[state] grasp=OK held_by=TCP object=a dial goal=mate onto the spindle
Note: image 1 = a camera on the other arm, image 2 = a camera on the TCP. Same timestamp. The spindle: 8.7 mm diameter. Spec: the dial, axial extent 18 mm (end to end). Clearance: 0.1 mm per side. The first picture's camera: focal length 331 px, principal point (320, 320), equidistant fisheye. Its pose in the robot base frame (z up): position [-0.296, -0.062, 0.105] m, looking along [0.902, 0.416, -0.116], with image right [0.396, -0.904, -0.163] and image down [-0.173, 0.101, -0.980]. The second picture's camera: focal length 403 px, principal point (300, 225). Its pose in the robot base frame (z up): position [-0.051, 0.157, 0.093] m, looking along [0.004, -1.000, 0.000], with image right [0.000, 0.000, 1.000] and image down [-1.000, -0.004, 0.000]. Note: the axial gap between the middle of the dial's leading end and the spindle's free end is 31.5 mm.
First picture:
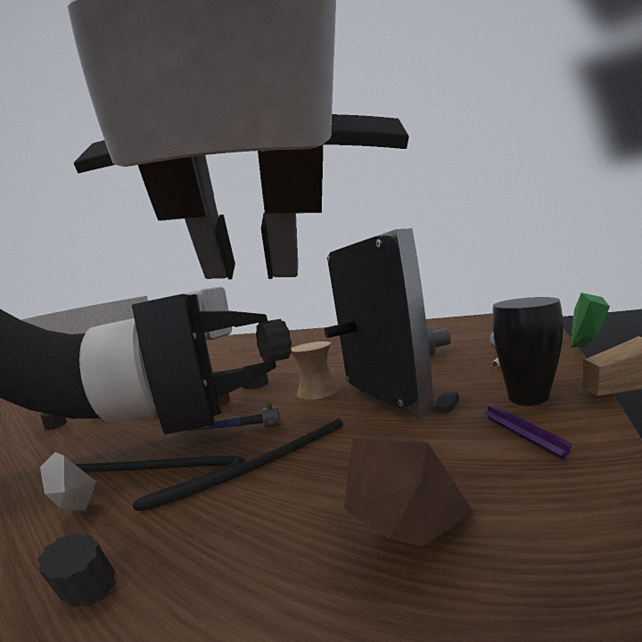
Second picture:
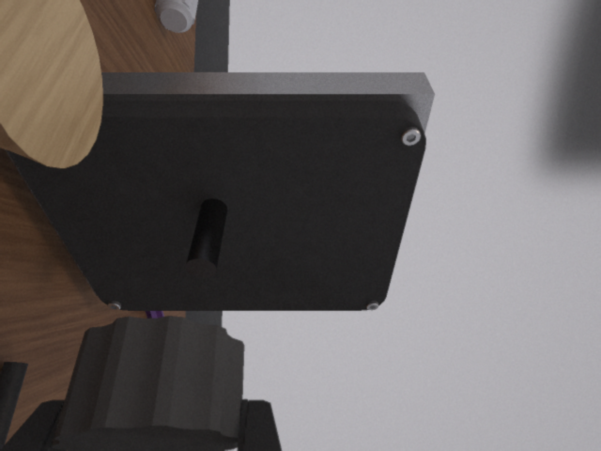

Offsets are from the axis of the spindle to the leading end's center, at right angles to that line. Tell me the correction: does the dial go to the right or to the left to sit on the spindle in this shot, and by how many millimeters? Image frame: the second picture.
To the right, 3.6 millimeters
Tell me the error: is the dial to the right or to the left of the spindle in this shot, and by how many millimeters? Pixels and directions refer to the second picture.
To the left, 3.6 millimeters
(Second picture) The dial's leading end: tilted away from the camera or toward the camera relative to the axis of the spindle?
Toward
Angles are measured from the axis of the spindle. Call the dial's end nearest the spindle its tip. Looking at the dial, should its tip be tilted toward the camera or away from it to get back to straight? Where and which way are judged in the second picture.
away
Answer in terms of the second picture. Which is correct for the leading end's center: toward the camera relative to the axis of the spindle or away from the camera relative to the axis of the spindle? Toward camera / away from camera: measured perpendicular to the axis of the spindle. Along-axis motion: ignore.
Toward
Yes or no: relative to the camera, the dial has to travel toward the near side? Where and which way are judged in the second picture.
No
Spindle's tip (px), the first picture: (326, 332)
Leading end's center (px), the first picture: (283, 338)
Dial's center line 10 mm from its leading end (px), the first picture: (271, 341)
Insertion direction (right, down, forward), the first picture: [0.92, -0.19, 0.35]
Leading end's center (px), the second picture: (166, 349)
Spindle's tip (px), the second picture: (201, 268)
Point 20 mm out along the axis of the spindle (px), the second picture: (187, 331)
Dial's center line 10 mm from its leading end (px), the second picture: (158, 400)
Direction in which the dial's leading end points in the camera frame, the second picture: [-0.05, -0.79, 0.61]
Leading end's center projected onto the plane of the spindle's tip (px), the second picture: (194, 236)
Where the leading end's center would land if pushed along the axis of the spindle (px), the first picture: (320, 330)
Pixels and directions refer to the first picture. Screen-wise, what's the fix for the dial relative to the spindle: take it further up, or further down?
Take it further down on the screen.
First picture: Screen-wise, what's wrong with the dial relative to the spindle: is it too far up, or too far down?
It's too far up on the screen.
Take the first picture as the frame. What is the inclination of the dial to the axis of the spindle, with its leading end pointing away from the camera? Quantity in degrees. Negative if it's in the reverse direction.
7
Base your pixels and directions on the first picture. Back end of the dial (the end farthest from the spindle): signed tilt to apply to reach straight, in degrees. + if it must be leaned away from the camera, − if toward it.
7°
